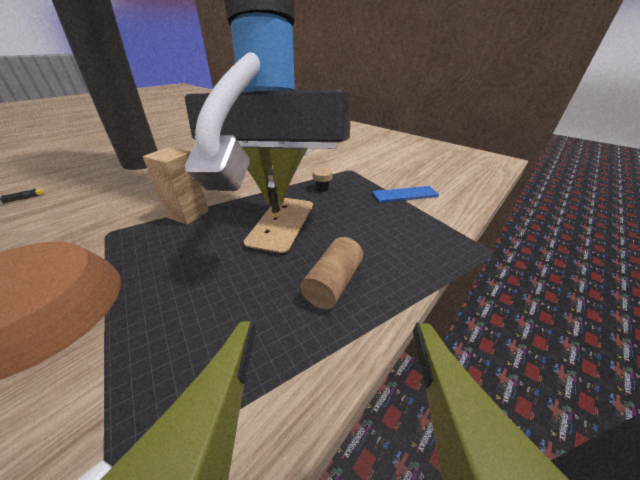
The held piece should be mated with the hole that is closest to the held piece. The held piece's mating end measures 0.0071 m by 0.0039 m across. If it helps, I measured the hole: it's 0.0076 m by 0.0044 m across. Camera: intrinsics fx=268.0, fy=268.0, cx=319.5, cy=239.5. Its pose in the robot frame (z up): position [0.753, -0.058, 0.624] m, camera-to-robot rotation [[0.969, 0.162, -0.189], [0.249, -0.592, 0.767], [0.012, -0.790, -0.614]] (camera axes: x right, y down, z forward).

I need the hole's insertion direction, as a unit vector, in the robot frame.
[0.00, 0.00, -1.00]
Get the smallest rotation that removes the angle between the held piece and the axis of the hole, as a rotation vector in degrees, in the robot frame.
[0, 0, 0]
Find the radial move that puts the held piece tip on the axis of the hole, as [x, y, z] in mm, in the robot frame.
[0.0, -1.5, 0.0]
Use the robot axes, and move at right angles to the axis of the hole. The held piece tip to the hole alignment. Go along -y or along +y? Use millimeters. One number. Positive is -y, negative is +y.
+1
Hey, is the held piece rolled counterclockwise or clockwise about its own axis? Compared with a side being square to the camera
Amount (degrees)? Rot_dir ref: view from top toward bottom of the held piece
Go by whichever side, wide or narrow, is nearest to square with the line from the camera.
Unclear from this view: probably between 72° clockwise and 10° clockwise. I'd look again from closer, or from another side.
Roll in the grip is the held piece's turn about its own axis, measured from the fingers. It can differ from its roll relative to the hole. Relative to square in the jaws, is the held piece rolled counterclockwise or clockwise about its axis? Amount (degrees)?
Can't tell exactly from this view: somewhere between 31° clockwise and 31° counterclockwise. A closer look or another angle would help.
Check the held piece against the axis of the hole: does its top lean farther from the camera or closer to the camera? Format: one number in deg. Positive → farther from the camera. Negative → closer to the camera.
0
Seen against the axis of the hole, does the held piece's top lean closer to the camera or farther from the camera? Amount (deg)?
0°
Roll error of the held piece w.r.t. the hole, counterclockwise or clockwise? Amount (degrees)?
Unclear from this view: somewhere between 45° clockwise and 17° counterclockwise. I'd look again from closer, or from another side.
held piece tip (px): [276, 215]
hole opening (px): [276, 217]
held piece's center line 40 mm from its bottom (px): [272, 179]
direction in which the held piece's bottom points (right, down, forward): [-0.01, 0.79, 0.61]
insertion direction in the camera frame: [-0.01, 0.79, 0.61]
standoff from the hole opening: 2 mm
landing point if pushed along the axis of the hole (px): [276, 217]
